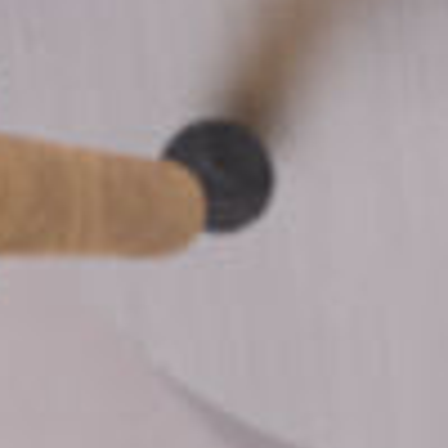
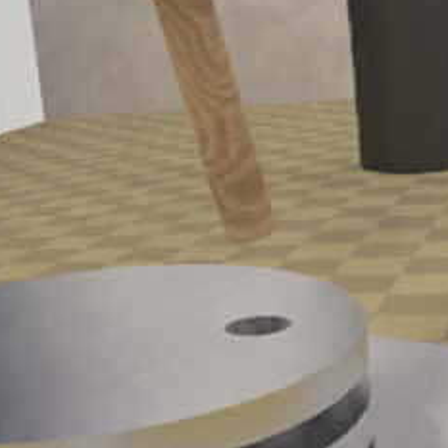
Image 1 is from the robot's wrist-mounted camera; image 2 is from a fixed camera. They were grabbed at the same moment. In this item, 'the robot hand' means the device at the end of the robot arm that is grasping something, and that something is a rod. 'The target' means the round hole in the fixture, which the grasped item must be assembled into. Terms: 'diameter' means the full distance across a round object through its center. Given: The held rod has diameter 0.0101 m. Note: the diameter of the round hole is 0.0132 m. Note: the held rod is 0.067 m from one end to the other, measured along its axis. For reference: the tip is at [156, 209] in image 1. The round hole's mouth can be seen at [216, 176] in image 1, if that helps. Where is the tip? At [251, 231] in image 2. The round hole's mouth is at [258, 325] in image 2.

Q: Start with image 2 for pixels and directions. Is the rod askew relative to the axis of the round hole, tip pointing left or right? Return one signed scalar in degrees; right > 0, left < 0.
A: 10
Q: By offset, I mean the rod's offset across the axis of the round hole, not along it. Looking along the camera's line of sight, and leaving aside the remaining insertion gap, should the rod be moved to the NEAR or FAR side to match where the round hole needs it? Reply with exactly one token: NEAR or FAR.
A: FAR
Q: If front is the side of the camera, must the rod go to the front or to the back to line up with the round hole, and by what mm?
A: To the back, 1.7 mm.
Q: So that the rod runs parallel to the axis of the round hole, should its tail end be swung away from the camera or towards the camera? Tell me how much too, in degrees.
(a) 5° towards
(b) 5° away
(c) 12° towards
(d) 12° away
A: d
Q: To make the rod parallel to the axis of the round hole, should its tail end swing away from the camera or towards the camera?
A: away
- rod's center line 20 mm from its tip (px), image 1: [96, 204]
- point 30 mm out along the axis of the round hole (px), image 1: [142, 246]
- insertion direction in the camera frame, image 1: [0.16, -0.26, 0.95]
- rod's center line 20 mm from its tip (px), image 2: [222, 134]
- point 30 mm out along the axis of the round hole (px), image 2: [244, 173]
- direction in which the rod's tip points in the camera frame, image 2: [0.27, 0.87, 0.41]
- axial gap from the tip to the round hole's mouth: 19.1 mm
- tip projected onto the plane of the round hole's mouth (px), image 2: [260, 328]
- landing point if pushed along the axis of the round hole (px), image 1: [202, 167]
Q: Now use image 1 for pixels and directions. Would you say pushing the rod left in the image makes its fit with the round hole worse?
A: Yes
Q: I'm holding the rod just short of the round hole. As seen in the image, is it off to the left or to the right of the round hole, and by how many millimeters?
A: To the left, 1.5 mm
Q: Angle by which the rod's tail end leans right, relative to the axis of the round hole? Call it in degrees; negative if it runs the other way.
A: -1
